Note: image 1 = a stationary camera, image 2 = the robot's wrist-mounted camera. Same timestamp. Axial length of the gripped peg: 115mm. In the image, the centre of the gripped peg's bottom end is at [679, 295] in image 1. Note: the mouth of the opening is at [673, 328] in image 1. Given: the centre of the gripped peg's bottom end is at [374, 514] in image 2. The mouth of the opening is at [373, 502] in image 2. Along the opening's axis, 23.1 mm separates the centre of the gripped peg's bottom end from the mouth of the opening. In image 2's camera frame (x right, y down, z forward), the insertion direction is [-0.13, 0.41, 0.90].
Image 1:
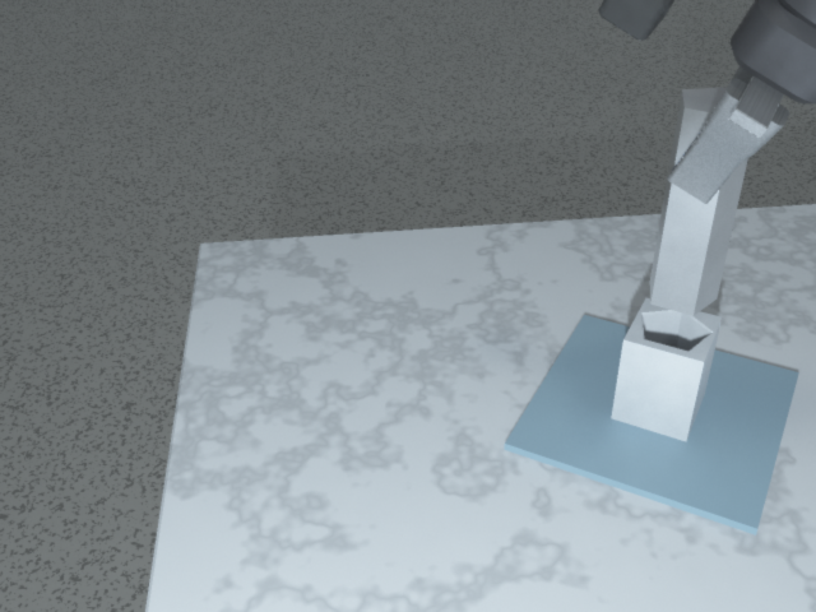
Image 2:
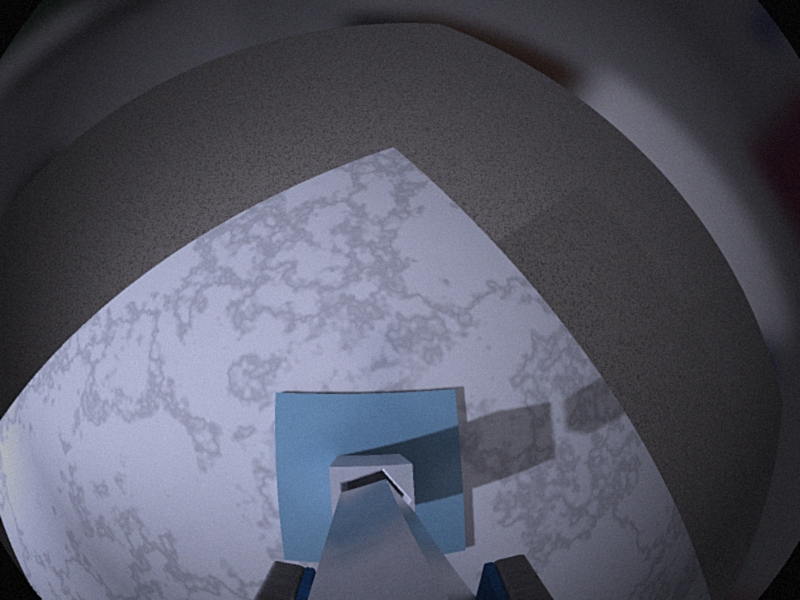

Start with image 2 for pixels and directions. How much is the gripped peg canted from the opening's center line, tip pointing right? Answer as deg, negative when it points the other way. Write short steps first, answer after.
Tip at [374, 514]
50 mm back along its center line: [381, 555]
If it were straight, that would be at [381, 555]
The difference has a component of 0.0 px left
At about 3.02 px/mm, that's 0.0 / 3.02 = 0.0 mm
Its back end leans asin(0.0 / 50) = 0° that way
Answer: 0
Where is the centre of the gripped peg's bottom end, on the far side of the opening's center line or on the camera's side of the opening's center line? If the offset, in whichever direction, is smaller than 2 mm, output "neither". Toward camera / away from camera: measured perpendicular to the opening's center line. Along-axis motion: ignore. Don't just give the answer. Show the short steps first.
Image 2: tip at [374, 514], opening at [373, 502]
Image 1: tip at [679, 295], opening at [673, 328]
Let g be the gap along the axis, d the offset away from image 2's camera, and s the offset to the right in image 2
s ≈ -0.3 mm
In image 2 it looks 6.2 mm out along the axis: 0.27 g + 0.96 d = 6.2
In image 1 it looks 18.8 mm out along the axis: 0.82 g - 0.04 d + 0.57 s = 18.8
Solving: g = 23.1 mm, d = 0.0 mm
Answer: neither
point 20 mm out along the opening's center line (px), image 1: [679, 299]
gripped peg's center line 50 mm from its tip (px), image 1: [695, 217]
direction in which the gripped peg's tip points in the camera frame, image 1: [0.01, 0.82, 0.57]
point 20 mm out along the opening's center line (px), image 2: [374, 512]
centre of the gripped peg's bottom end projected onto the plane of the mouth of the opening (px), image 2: [372, 502]
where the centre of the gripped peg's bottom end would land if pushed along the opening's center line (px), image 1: [673, 328]
